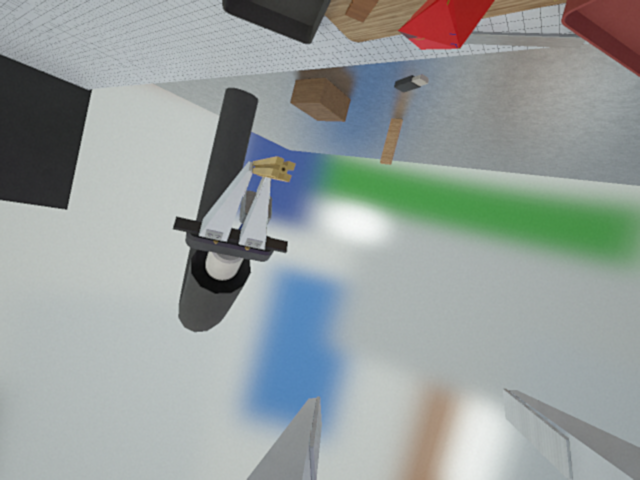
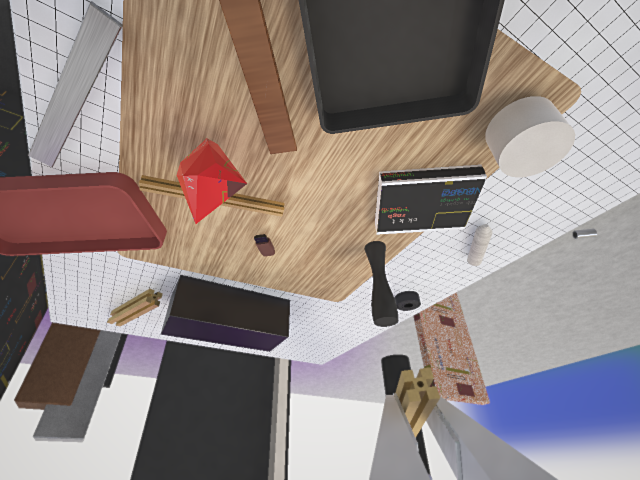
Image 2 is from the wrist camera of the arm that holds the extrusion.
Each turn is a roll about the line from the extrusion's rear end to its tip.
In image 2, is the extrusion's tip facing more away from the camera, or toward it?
Away

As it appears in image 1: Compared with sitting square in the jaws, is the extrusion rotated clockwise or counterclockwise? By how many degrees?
Clockwise, 4.9°

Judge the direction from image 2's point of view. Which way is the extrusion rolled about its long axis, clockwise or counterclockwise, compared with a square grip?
Counterclockwise

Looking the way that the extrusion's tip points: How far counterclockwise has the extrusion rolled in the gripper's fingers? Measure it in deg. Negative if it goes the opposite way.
4.9

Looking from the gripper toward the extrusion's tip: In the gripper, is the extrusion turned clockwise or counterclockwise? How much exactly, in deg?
Counterclockwise, 4.9°
